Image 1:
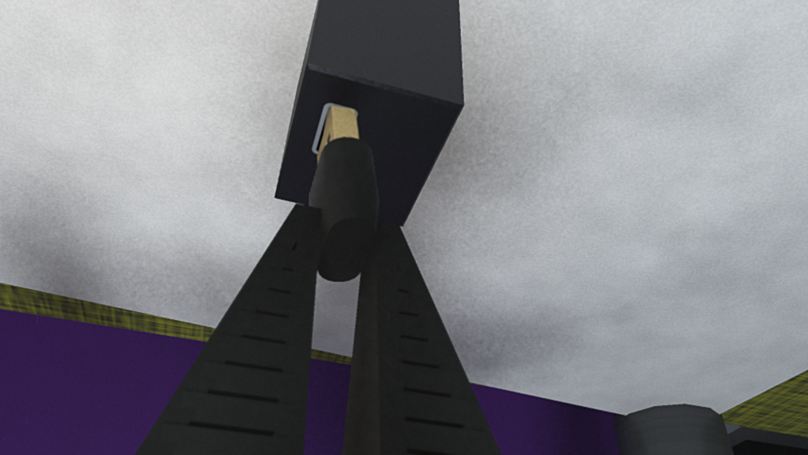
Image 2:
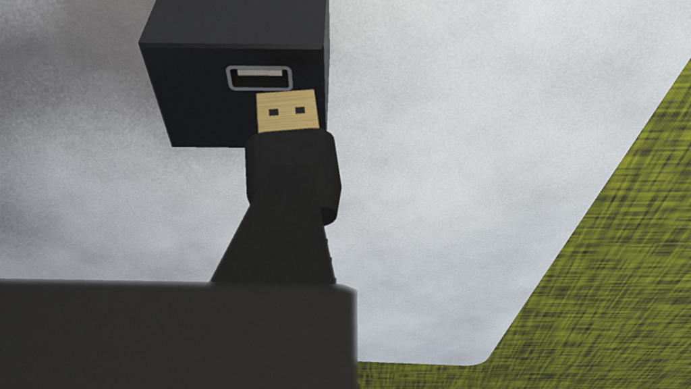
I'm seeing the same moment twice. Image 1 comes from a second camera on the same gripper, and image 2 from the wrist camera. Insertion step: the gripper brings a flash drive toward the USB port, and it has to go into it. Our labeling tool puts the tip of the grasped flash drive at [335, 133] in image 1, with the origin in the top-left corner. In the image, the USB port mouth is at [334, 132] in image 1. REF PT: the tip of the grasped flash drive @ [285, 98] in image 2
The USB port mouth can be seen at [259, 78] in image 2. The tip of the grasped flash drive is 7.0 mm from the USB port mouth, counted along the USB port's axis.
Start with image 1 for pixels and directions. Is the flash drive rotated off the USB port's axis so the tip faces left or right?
Left
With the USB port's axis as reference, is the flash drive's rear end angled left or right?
Right
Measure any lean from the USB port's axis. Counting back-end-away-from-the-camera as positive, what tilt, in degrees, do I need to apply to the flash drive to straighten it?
7 degrees
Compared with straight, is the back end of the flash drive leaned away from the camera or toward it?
Toward the camera
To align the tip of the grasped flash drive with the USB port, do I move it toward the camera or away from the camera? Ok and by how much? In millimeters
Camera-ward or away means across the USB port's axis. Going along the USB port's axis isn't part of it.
Away, 6 mm
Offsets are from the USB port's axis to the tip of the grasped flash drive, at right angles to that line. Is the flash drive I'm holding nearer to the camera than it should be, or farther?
It's nearer than it should be.
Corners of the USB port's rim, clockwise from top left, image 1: [328, 105], [354, 112], [339, 156], [315, 150]
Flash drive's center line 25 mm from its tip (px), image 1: [344, 229]
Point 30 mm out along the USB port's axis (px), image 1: [317, 252]
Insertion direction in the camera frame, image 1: [0.03, -0.77, 0.63]
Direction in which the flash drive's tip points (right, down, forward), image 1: [-0.12, -0.70, 0.70]
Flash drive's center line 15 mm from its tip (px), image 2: [291, 154]
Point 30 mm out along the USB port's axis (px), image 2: [242, 181]
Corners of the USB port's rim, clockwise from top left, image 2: [229, 68], [287, 69], [289, 87], [232, 87]
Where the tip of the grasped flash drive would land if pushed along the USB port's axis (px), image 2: [288, 77]
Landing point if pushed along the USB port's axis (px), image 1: [339, 108]
